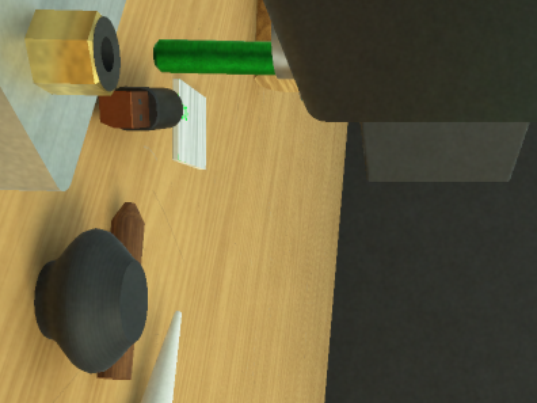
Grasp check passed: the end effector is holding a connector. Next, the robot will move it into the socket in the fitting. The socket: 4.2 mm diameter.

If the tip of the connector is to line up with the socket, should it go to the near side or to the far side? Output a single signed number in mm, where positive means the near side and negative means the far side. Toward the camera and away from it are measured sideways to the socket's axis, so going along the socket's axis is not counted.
-0.6
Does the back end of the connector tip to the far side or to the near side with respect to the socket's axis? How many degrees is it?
0 degrees
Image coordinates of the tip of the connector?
x=156, y=55
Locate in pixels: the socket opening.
x=107, y=54
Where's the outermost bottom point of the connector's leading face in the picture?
x=157, y=67
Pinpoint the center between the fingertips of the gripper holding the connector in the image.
x=437, y=89
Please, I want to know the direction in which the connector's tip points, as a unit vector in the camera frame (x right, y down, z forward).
[-1.00, -0.02, 0.00]
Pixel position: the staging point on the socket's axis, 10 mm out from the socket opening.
x=187, y=56
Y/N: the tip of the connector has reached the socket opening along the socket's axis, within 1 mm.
No
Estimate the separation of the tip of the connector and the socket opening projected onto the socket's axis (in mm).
6.3 mm
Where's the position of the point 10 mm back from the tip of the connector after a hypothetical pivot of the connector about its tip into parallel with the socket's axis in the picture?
x=237, y=57
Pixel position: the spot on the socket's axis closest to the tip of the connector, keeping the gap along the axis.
x=157, y=55
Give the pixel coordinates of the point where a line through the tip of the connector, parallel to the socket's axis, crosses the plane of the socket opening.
x=105, y=54
